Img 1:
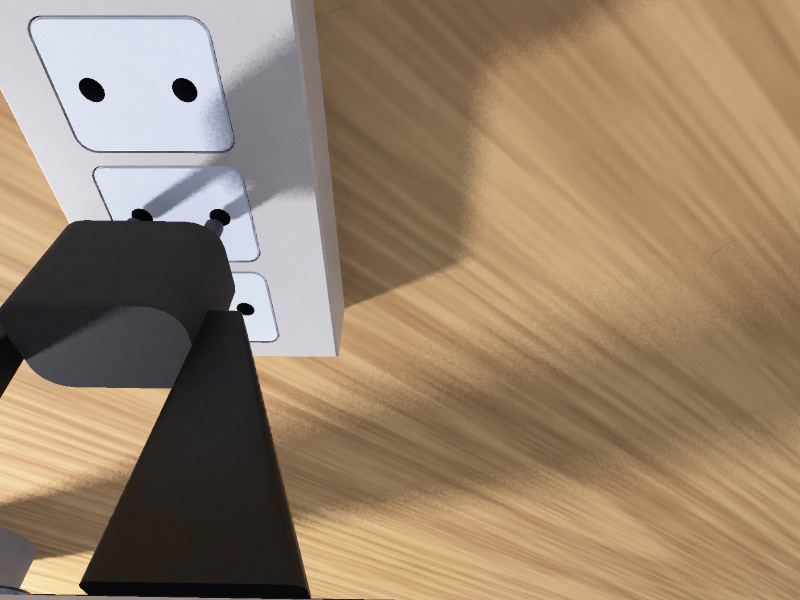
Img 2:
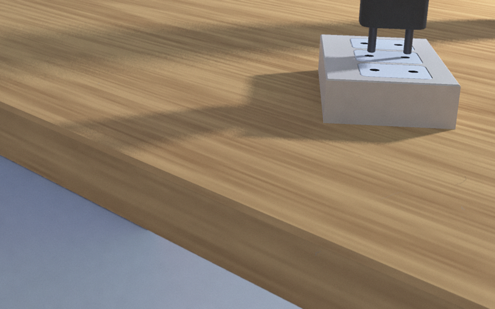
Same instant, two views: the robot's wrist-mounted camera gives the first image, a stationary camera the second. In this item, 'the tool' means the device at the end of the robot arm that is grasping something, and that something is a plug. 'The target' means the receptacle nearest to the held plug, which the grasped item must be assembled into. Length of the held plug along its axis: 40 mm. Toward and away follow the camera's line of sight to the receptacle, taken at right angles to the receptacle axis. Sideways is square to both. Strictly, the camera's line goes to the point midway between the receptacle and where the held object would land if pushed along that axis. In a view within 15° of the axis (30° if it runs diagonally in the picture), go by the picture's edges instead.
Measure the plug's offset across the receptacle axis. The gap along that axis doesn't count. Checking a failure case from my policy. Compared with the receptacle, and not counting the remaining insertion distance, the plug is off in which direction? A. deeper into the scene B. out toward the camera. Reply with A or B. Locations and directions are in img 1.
A
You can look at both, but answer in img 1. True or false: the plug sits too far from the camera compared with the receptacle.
True
